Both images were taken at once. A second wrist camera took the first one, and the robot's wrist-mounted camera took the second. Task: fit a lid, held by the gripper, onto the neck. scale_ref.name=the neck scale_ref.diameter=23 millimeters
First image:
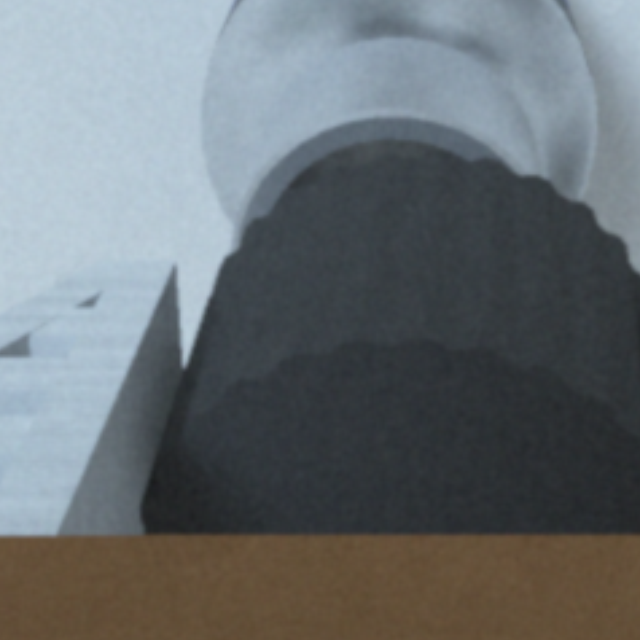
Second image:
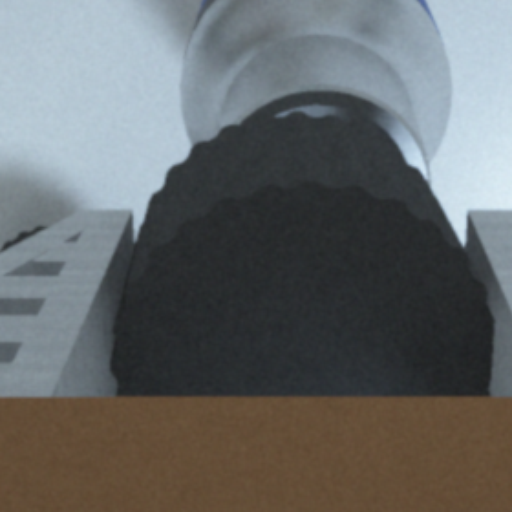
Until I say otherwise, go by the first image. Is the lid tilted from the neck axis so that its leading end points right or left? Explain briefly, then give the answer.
Leading end at (431, 357)
10 mm back along its center line: (423, 456)
If it were straight, that would be at (432, 440)
The difference has a component of 9.0 px left
At about 17.9 px/mm, that's 9.0 / 17.9 = 0.5 mm
Its tail end leans asin(0.5 / 10) = 3° that way, so its leading end points right
Answer: right
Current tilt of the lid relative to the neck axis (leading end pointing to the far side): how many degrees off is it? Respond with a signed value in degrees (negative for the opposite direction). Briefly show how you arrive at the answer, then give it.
If it were straight, the lid would be seen about 27° from end-on
It's seen about 34° from end-on
Its tail end leans 34 - 27 = 7° to the far side, so its leading end points to the near side
Answer: -7
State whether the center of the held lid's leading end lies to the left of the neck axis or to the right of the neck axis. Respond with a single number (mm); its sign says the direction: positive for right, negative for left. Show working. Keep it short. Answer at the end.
Leading end at (431, 357), neck at (393, 265)
Gap along the axis ≈ 14.7 mm
Pushed straight on, it lands at (430, 260)
Its miss has a component of 37.0 px right
Scale that way ≈ 14.24 px/mm
Offset = 37.0 / 14.24 = 2.6 mm
Answer: 2.6
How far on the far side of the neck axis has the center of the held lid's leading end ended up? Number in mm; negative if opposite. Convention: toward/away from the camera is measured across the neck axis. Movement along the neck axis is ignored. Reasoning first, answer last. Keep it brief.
The first image: leading end at (431, 357), neck at (393, 265)
The second image: leading end at (293, 263), neck at (319, 191)
Let g be the gap along the axis, d the offset away from the first image's camera, and s the offset to the right in the first image
s ≈ 2.6 mm
In the first image it looks 5.6 mm out along the axis: 0.41 g + 0.91 d - 0.03 s = 5.6
In the second image it looks 6.3 mm out along the axis: 0.42 g - 0.91 d - 0.06 s = 6.3
Solving: g = 14.6 mm, d = -0.3 mm
Answer: -0.3
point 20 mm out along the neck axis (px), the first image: (387, 404)
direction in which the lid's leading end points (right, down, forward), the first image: [0.05, -0.48, 0.88]
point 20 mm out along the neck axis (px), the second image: (323, 289)
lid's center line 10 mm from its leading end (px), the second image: (299, 310)
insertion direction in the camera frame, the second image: [0.00, -0.41, 0.91]
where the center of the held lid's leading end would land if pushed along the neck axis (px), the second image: (294, 195)
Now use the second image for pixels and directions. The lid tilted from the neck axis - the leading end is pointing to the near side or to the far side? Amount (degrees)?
far side, 6 degrees
